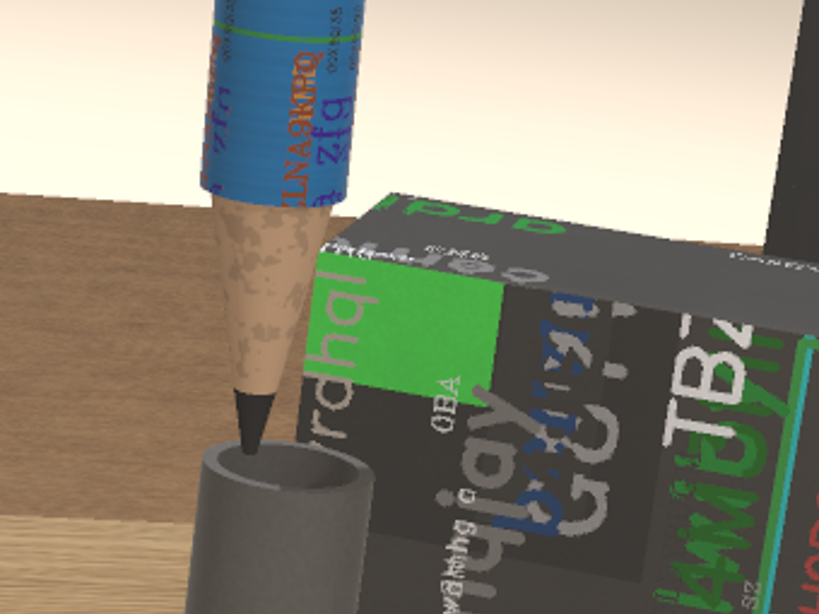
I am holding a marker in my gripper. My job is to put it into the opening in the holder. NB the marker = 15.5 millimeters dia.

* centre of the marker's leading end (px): (249, 452)
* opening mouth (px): (288, 465)
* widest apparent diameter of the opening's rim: 144 px
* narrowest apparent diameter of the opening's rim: 41 px
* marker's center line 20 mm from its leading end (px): (265, 273)
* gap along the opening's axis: 6.2 mm
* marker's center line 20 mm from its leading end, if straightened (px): (270, 273)
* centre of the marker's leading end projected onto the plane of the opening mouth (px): (243, 507)
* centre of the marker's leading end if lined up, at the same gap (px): (294, 413)
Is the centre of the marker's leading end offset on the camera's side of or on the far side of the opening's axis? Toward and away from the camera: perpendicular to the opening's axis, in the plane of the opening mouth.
camera's side
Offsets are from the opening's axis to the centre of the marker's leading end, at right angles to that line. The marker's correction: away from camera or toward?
Away from the camera.
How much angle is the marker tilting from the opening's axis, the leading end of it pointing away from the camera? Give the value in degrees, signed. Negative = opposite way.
1
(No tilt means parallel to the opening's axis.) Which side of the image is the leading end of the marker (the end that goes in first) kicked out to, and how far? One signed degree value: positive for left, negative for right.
-2°
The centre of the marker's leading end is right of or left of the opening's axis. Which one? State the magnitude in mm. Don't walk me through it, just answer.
4.4 mm left
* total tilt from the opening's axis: 2°
